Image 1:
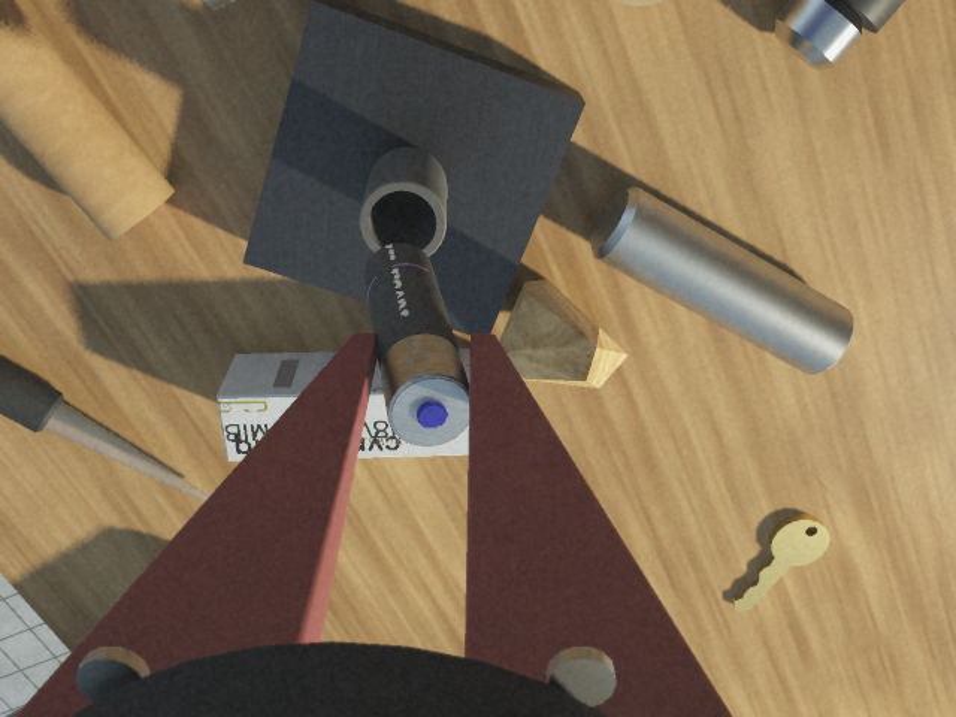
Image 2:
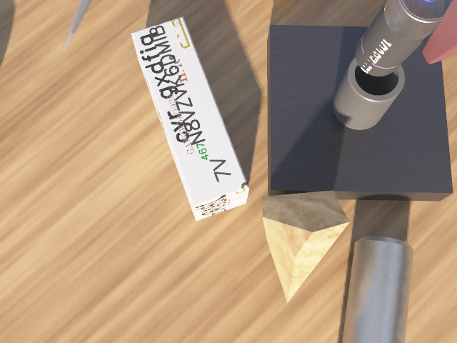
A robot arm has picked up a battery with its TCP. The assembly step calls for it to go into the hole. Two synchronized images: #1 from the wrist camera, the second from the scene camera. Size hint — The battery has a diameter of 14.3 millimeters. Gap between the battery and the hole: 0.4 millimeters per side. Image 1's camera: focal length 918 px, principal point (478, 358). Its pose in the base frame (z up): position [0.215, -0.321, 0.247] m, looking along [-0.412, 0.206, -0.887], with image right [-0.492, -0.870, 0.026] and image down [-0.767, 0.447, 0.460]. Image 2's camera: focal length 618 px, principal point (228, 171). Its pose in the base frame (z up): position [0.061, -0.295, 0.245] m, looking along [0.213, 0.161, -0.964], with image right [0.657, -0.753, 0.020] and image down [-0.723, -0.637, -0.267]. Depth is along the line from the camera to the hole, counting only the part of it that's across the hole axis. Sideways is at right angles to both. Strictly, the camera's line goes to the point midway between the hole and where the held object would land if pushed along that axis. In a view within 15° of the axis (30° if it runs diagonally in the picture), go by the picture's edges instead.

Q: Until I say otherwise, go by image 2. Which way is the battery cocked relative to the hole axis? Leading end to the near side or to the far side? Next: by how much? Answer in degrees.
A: 9° to the far side
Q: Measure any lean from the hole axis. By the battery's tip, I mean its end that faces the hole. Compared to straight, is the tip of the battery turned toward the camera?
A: No
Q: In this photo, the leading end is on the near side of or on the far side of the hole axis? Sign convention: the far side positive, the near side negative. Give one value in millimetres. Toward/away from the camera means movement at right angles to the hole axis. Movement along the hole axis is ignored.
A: -3.4
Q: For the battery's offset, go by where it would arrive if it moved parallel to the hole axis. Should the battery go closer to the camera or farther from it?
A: Farther
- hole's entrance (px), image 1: (402, 223)
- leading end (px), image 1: (398, 274)
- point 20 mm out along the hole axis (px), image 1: (397, 256)
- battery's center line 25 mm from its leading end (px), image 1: (413, 334)
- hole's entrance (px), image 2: (376, 74)
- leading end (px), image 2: (378, 54)
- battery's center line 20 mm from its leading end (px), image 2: (394, 33)
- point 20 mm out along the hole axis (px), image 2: (393, 47)
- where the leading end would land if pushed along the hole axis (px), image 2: (364, 78)
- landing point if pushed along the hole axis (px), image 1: (402, 243)
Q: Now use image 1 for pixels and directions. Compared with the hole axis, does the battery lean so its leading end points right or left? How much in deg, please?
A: 9° left
